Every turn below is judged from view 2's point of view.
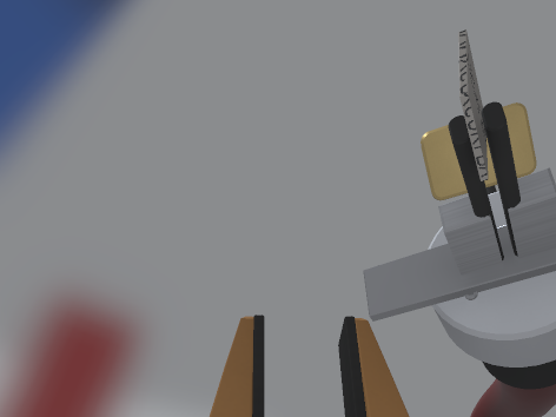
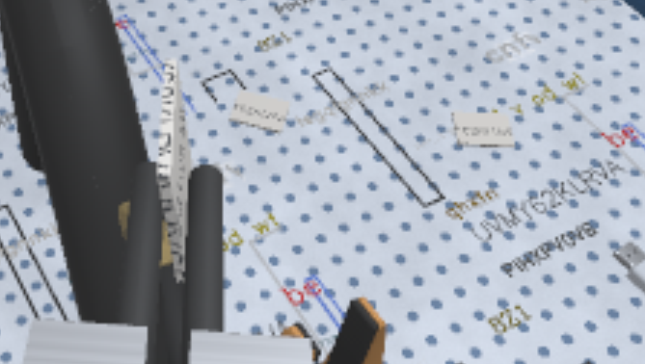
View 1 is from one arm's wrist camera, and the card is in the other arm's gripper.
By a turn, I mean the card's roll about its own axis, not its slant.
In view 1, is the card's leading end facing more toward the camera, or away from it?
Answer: Toward
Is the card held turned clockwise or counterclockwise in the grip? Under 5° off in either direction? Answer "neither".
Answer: Counterclockwise
